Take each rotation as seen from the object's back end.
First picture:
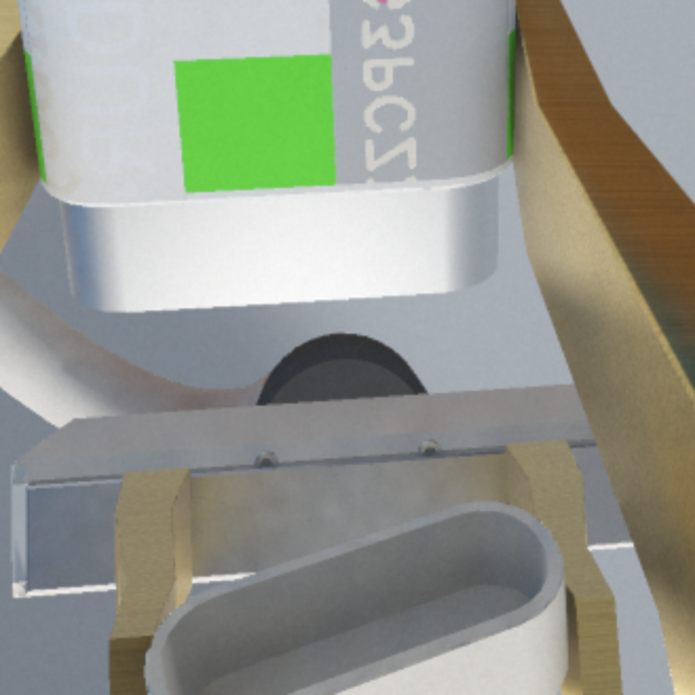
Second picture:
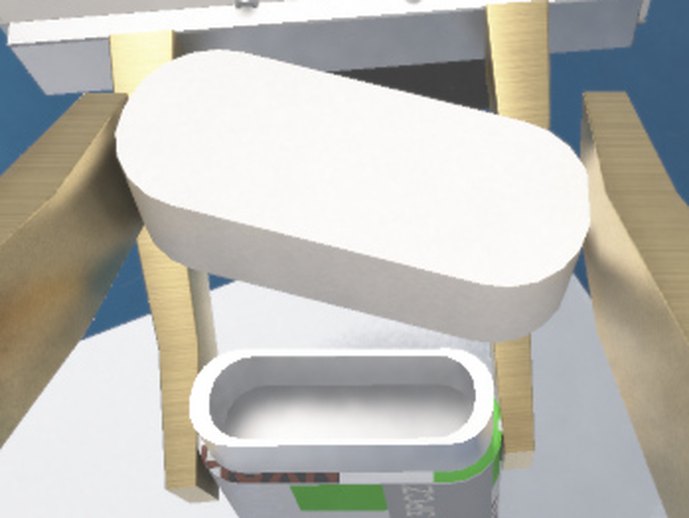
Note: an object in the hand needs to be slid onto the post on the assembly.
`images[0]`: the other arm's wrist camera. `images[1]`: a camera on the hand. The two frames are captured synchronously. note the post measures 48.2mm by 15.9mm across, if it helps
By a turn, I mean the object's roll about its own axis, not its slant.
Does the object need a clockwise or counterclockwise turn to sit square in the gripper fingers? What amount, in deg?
Counterclockwise, 13.7°
